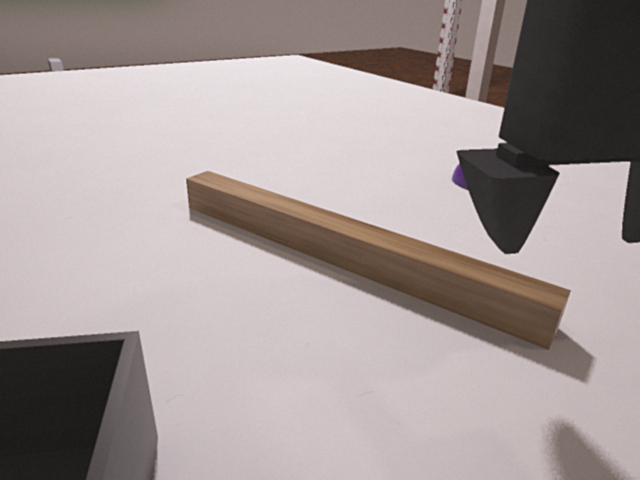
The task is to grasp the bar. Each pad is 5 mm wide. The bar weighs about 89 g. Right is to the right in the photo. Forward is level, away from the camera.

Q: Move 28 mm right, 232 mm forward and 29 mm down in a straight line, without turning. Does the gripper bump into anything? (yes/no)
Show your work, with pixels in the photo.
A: Path of the gripper's tip: (571, 246) to (479, 150)
Height above the table: 54 mm to 26 mm
Nothing is in the way.
Answer: no
